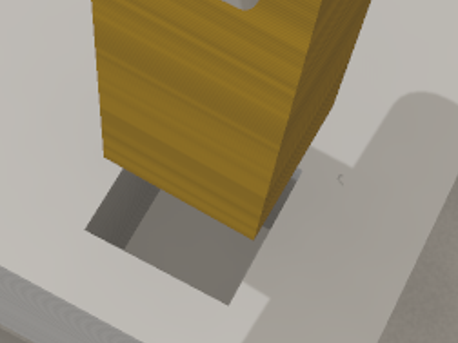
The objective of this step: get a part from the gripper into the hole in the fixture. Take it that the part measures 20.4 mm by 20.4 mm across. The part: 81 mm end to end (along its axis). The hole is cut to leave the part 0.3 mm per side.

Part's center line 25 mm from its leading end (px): (236, 34)
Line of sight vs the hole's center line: 21°
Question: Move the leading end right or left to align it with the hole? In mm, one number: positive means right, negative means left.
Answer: -3
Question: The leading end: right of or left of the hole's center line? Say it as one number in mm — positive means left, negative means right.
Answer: -3
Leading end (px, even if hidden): (220, 135)
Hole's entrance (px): (195, 199)
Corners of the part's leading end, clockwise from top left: (193, 46), (318, 113), (248, 230), (117, 158)
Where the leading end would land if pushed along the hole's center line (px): (217, 172)
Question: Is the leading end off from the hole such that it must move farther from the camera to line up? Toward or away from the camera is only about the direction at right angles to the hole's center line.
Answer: No
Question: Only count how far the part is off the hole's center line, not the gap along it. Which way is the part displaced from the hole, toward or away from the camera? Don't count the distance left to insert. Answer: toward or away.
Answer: away
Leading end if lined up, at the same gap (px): (196, 164)
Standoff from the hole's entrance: 12 mm
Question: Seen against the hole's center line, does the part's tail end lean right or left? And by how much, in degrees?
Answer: Right, 2°
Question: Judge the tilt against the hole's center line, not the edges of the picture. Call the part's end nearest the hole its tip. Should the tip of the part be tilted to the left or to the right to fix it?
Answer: The tip should be tilted to the right.
